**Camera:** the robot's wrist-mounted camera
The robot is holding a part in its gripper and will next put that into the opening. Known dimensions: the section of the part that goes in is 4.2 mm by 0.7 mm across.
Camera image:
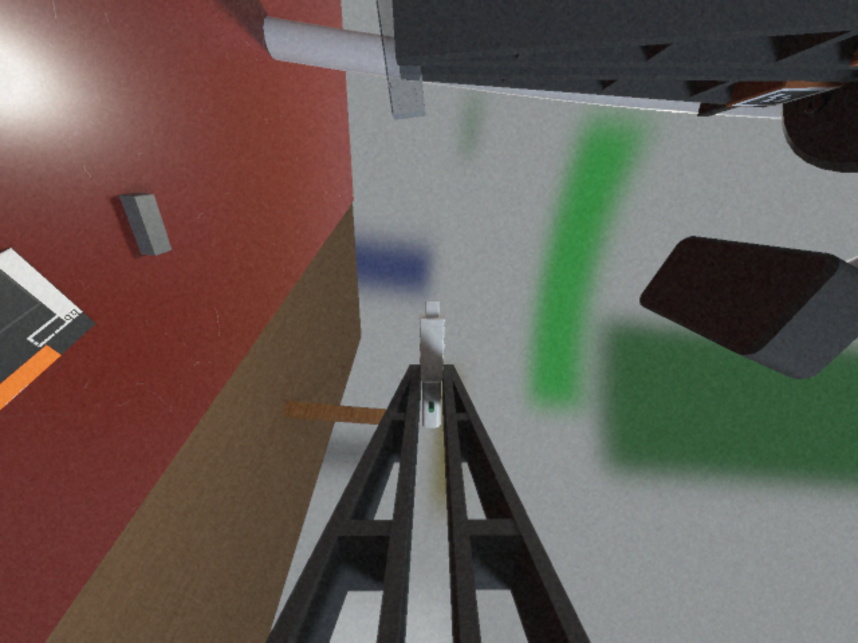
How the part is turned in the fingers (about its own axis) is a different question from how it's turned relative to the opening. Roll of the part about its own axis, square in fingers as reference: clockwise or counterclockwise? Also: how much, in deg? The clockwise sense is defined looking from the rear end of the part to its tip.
Can't tell exactly from this view: probably between 41° clockwise and 6° counterclockwise. A closer look or another angle would help.
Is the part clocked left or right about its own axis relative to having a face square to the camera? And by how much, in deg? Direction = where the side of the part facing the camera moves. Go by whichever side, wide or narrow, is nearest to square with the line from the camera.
Hard to tell from this view: probably between 25° left and 23° right. I'd look again from closer, or from another side.
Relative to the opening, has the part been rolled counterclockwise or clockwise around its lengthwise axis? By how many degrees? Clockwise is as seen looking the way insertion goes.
Hard to tell from this view: somewhere between 37° clockwise and 11° counterclockwise. A closer look or another angle would help.
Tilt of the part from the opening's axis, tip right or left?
right
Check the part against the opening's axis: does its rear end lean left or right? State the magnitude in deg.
7° left
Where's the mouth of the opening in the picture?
(409, 115)
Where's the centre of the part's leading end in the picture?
(432, 301)
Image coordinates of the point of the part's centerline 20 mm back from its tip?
(431, 356)
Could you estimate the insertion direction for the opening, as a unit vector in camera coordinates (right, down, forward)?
[-0.11, -0.91, -0.39]
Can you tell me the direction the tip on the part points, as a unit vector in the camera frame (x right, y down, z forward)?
[0.02, -0.92, -0.39]
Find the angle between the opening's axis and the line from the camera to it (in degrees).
77
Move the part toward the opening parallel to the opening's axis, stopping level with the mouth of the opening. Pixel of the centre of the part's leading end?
(409, 115)
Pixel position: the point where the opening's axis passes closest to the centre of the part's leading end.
(432, 301)
